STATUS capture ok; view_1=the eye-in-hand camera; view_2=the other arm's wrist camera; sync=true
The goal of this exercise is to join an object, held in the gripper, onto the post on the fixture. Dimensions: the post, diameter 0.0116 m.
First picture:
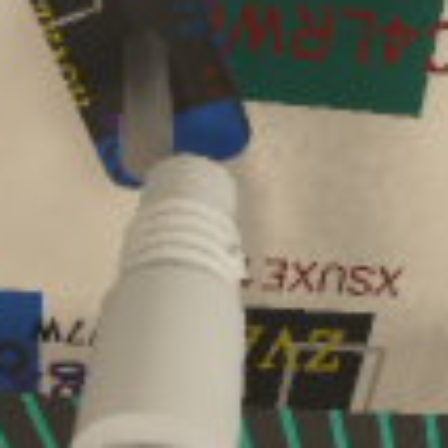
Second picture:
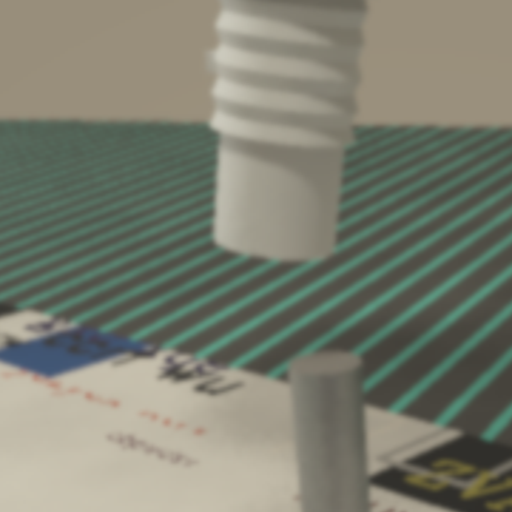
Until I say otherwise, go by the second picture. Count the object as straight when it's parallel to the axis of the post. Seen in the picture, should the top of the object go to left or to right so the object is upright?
left
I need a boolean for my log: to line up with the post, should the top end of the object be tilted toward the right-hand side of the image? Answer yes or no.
no
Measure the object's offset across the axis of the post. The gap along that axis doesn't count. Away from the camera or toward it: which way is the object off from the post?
away
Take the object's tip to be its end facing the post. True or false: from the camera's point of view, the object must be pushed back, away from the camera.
False
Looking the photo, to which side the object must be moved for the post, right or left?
Right
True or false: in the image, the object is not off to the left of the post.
False
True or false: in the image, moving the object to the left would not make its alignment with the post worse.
False
